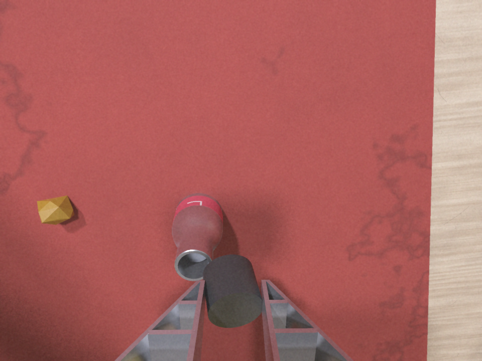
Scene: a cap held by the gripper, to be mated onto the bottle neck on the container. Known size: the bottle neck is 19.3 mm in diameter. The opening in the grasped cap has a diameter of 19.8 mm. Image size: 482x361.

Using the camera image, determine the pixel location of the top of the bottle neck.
(193, 266)

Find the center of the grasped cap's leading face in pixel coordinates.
(227, 272)

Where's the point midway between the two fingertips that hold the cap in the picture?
(233, 289)

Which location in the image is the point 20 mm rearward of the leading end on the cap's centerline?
(235, 307)

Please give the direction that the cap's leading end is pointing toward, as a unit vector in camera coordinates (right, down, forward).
[-0.19, -0.56, 0.81]

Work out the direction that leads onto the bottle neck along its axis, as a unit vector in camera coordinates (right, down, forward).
[-0.06, -0.39, 0.92]

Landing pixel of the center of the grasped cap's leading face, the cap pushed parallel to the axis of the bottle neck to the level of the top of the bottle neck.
(227, 263)

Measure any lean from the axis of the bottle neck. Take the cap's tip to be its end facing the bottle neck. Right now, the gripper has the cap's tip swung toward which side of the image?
Left

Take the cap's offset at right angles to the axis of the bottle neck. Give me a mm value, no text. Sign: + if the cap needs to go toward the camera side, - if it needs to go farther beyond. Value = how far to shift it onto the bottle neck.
-2

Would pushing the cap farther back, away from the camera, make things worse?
No

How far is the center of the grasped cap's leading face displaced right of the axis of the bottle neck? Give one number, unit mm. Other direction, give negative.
+17

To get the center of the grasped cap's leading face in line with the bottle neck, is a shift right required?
No

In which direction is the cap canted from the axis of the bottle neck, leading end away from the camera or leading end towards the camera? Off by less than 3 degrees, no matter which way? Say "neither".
Towards

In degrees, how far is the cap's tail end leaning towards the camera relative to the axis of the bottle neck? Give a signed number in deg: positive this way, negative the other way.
-11
